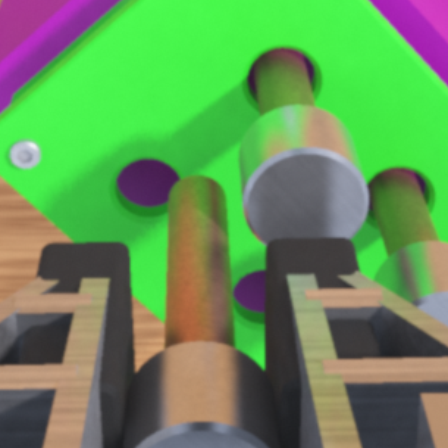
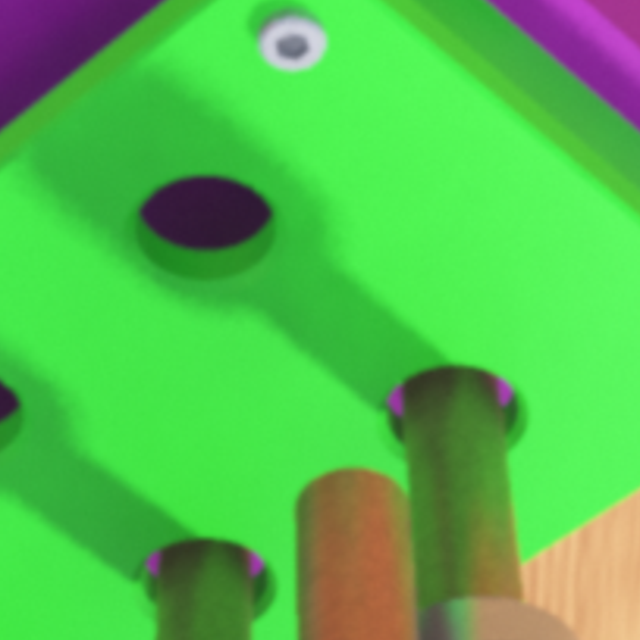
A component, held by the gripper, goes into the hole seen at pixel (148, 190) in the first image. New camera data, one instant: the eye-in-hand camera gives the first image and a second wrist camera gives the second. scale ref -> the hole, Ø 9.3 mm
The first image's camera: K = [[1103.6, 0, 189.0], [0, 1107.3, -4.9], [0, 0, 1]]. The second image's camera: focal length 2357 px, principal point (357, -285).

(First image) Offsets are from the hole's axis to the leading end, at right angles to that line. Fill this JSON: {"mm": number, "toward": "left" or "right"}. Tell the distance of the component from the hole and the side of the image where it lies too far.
{"mm": 6.3, "toward": "right"}
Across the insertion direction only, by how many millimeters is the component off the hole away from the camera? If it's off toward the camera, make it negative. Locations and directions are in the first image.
-9.0 mm
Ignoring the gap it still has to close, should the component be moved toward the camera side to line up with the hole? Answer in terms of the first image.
No
